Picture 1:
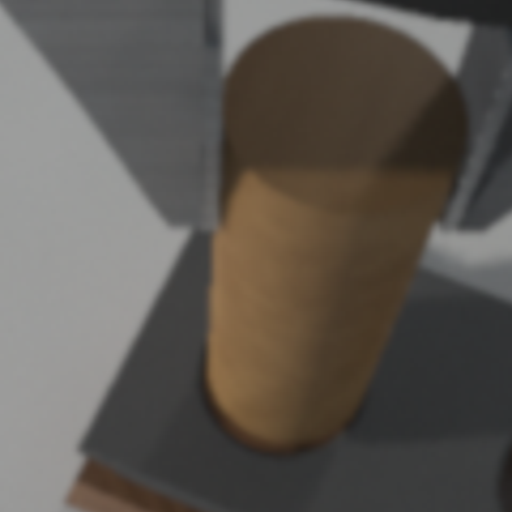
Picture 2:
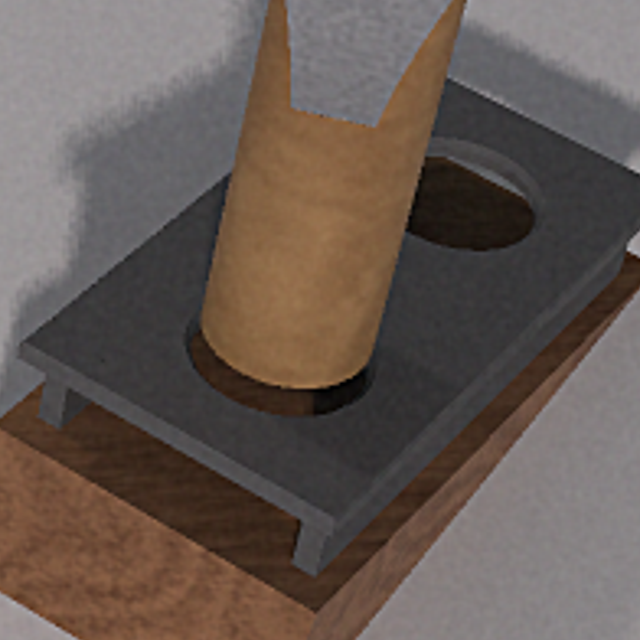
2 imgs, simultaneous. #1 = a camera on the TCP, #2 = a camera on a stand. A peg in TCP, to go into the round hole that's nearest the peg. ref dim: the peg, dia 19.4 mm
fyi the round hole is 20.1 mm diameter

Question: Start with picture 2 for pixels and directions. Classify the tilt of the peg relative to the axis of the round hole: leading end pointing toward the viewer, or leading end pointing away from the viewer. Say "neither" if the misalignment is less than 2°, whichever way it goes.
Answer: neither
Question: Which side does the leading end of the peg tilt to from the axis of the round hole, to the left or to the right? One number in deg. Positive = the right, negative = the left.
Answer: 0
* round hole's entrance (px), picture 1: (284, 375)
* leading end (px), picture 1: (288, 366)
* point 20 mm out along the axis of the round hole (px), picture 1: (301, 304)
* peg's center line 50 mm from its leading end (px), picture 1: (344, 117)
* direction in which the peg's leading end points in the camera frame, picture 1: [0.01, 0.48, 0.88]
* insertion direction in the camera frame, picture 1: [0.00, 0.48, 0.88]
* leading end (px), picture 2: (287, 329)
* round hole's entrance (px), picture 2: (280, 351)
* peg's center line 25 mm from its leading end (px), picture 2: (330, 150)
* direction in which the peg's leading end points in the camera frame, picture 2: [-0.12, 0.72, 0.68]
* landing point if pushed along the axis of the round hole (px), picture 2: (282, 350)
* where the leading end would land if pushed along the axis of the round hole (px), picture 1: (286, 376)
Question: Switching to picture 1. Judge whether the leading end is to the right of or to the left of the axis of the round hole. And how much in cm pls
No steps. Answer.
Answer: right, 0.02 cm
